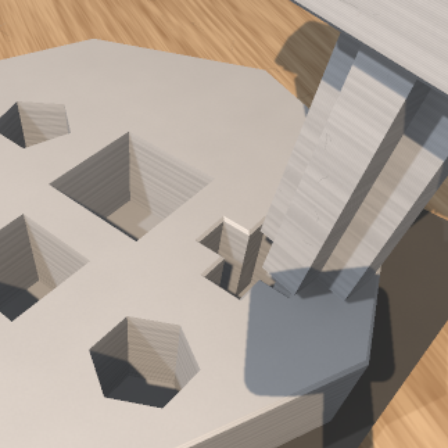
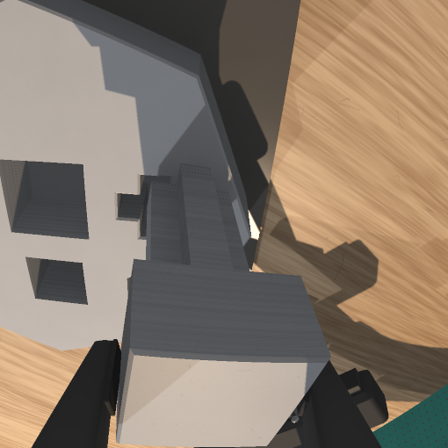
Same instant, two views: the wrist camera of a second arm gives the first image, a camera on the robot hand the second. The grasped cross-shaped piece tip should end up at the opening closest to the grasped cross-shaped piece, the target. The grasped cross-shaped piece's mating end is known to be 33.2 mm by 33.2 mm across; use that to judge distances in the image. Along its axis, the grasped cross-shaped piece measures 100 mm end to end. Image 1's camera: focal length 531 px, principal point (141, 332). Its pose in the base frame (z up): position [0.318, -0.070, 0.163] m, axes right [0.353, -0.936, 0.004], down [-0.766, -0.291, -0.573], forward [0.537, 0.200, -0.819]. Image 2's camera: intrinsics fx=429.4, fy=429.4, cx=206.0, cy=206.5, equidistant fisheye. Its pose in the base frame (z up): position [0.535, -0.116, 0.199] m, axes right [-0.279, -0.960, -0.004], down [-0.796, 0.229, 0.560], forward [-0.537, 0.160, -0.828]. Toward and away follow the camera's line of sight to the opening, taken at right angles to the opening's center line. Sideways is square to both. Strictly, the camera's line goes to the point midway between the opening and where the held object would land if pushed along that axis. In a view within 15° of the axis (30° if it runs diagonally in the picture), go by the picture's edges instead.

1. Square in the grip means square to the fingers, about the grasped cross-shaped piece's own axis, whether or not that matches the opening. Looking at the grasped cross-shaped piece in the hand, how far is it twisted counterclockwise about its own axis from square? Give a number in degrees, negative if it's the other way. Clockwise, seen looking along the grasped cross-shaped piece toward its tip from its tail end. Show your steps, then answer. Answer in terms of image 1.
Across its tip, its midline runs from (273, 221) to (357, 290)
Square in the fingers, that would run from (267, 227) to (363, 283)
So it's rolled about 13° clockwise
So: -13

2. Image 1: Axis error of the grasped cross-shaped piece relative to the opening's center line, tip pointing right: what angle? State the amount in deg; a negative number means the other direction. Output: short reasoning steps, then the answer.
Tip at (313, 255)
50 mm back along its center line: (395, 109)
If it were straight, that would be at (373, 101)
The difference has a component of 23.3 px right
At about 4.66 px/mm, that's 23.3 / 4.66 = 5.0 mm
Its tail end leans asin(5.0 / 50) = 6° that way, so its tip points left
So: -6

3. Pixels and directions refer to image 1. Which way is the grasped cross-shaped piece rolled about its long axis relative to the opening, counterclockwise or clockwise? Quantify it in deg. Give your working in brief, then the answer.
Across its tip, its midline runs from (273, 221) to (357, 290)
Matched to the opening, that would run from (269, 225) to (361, 286)
So it's rolled about 8° clockwise
So: 8 deg clockwise
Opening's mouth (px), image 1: (254, 254)
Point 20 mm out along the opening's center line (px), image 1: (267, 205)
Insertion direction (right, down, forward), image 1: [0.00, 0.57, 0.82]
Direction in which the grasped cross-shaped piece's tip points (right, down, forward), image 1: [-0.09, 0.53, 0.85]
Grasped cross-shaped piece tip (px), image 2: (187, 199)
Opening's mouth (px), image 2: (154, 209)
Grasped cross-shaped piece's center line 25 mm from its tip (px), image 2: (191, 234)
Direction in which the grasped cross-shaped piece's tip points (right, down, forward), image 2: [-0.10, -0.55, 0.83]
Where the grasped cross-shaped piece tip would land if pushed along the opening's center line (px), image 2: (188, 194)
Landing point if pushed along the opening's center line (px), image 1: (311, 262)

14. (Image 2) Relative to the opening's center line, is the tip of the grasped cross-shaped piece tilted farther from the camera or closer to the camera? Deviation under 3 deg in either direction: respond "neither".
neither

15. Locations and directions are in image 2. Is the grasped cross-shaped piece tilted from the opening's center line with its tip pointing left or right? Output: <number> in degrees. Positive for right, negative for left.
-6

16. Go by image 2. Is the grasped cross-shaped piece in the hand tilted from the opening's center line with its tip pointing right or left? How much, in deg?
6 deg left
